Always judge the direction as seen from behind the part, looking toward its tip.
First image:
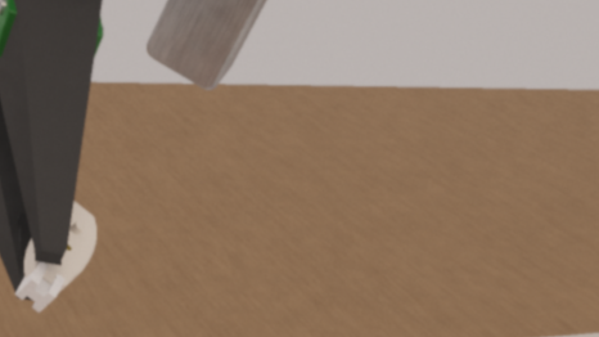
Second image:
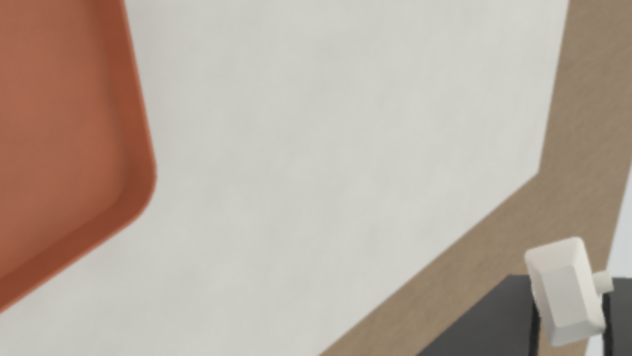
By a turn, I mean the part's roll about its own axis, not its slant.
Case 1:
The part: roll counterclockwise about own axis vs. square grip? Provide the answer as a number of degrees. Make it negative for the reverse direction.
17.1
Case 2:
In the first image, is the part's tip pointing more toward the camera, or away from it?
toward
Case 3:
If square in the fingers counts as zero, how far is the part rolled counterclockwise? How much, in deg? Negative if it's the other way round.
17.1
